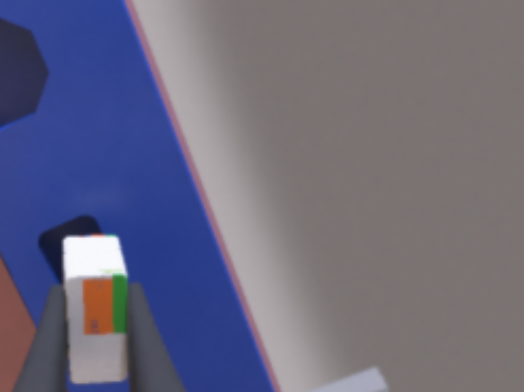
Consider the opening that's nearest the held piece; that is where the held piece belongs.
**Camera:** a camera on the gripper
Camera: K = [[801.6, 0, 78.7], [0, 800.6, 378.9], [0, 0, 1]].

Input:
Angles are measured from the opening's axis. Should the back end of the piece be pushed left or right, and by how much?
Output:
Left, 5.1°
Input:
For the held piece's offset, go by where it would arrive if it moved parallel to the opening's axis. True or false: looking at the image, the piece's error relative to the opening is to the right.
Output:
True
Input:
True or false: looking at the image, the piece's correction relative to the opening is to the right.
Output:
False
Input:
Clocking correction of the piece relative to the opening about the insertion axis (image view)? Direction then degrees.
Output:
CCW 22.4 deg
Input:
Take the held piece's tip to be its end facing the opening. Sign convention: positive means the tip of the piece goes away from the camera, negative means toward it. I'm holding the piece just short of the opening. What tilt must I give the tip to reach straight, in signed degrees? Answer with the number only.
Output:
6.3
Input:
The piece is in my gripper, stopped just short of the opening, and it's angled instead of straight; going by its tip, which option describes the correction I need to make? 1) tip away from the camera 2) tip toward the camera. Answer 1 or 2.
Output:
1
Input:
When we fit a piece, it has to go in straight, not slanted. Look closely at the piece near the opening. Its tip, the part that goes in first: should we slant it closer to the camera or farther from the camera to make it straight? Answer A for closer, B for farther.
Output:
B
